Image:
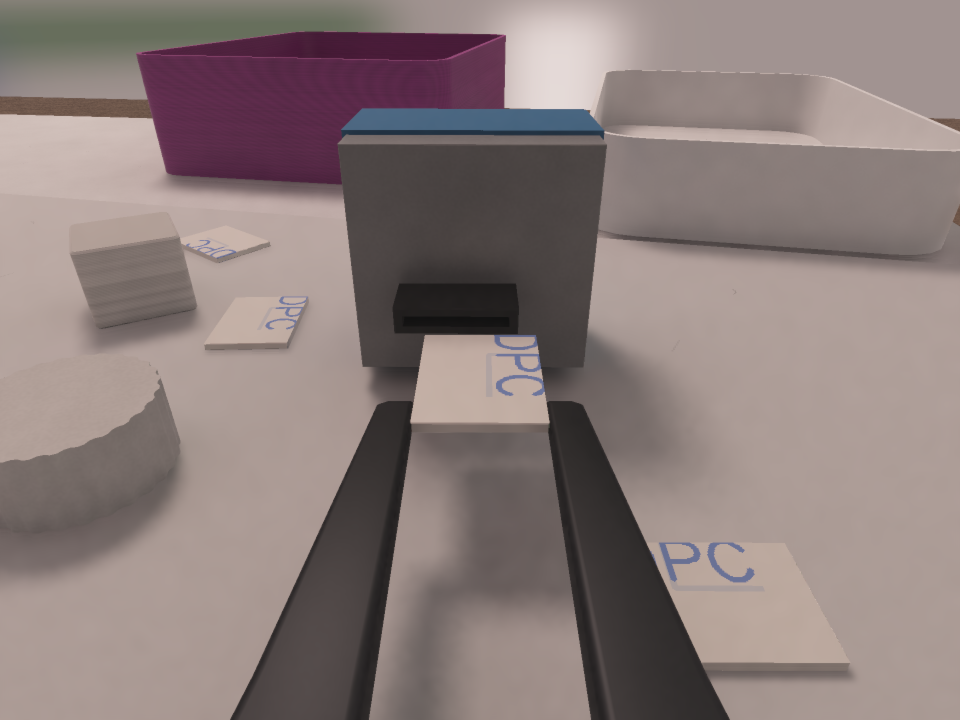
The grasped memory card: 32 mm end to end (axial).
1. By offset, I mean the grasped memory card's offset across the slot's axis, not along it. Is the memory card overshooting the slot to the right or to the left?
right

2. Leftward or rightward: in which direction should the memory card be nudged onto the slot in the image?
Leftward
